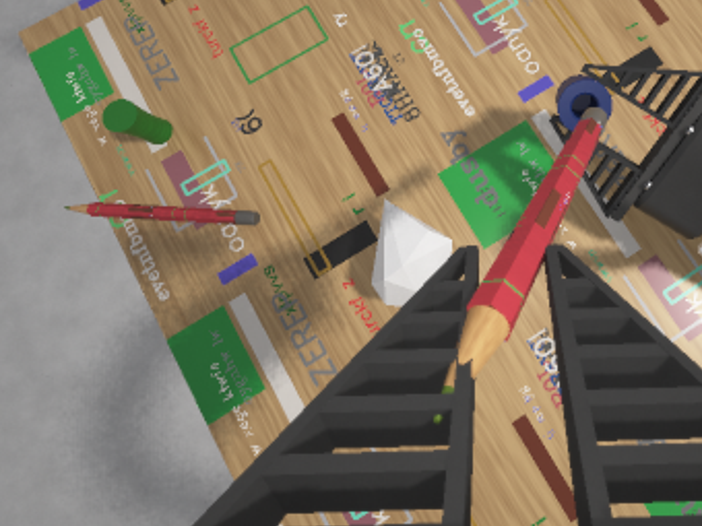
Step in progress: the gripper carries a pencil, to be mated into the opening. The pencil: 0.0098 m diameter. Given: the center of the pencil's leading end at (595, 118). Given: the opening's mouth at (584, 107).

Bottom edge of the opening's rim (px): (584, 120)
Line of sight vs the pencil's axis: 21 deg
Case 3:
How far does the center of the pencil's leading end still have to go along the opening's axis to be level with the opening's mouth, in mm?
Unclear from nearly end-on: roughly 36 to 59 mm. A side view would settle it.
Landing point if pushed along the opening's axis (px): (585, 104)
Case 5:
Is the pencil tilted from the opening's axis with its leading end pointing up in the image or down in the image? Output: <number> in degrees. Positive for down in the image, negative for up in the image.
-11
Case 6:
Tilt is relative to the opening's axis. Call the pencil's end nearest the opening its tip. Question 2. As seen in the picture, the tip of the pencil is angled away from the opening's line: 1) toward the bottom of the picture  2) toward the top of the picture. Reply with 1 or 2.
2
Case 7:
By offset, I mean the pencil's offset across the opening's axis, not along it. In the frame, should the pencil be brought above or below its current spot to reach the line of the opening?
Below
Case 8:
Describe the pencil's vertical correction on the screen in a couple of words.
Move it down
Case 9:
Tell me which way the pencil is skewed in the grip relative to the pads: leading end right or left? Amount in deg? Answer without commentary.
21 deg right
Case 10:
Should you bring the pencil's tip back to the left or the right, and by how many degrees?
The left, 15°
